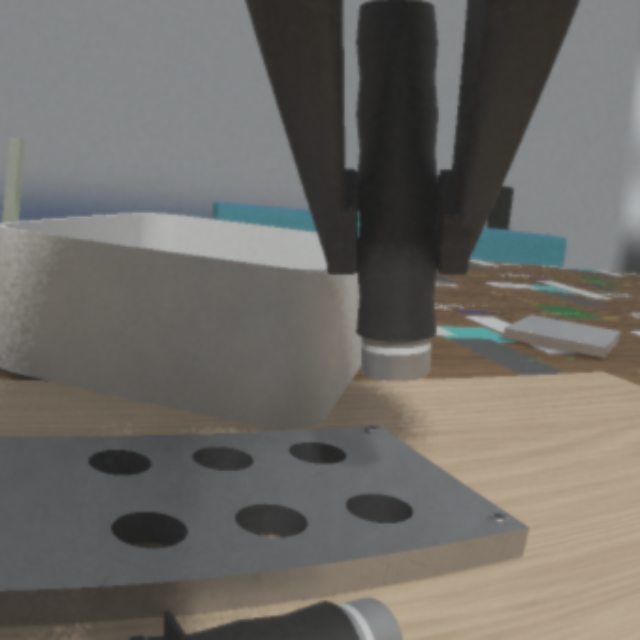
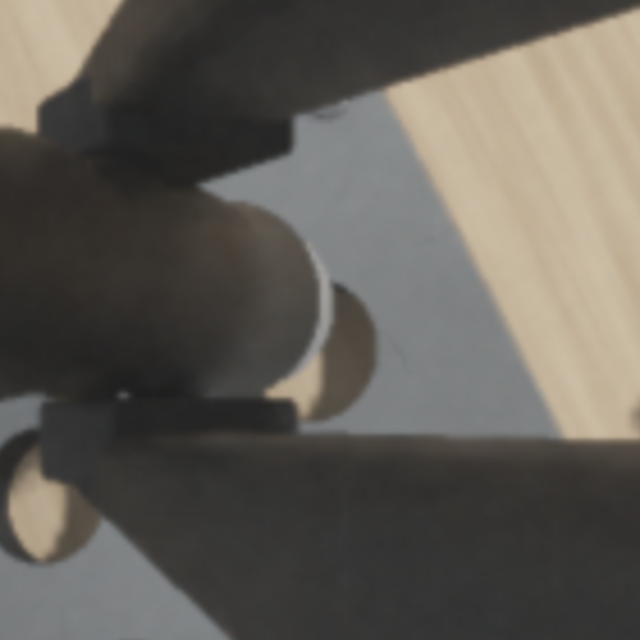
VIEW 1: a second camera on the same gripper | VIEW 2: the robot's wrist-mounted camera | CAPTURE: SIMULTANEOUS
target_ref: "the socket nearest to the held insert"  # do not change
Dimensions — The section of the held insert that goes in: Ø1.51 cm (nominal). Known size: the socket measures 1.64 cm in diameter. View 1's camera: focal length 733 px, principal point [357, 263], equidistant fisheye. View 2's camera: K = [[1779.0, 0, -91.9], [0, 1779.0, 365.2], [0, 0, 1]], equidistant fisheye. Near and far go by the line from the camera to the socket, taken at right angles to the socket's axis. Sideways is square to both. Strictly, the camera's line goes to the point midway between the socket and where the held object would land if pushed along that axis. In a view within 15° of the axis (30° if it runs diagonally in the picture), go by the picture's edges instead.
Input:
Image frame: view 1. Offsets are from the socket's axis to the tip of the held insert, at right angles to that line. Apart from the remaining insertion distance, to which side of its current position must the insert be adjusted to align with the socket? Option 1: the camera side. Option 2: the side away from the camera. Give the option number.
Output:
2
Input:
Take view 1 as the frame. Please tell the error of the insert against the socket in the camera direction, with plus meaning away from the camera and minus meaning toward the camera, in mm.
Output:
-5.6 mm
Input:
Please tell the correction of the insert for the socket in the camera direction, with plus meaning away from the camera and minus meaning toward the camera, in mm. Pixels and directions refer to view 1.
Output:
+5.6 mm
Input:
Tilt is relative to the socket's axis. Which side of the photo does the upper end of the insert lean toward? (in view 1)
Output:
The left.
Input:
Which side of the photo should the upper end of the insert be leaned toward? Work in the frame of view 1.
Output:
The right.
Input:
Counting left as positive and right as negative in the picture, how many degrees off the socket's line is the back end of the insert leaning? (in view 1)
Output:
7°
